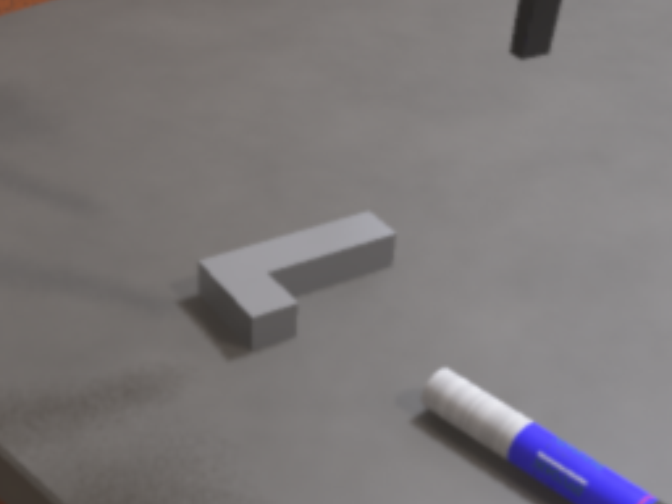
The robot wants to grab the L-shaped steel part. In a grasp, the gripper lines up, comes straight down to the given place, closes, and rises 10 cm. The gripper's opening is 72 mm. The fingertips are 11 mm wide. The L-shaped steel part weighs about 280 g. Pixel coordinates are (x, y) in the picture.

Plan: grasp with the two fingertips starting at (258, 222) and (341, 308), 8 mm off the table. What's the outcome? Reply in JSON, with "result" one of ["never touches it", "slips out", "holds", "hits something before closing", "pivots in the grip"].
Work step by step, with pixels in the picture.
Way in: clear.
The fingers overlap it by 8 mm from their tips.
Width at the pads: 20 mm
Once gripped, the pads press on it head-on.
Weight: about 280 g
Center of mass: (290, 273), 8 mm horizontally from the middle of where it's gripped
The pads can hold that.
Answer: {"result": "holds"}
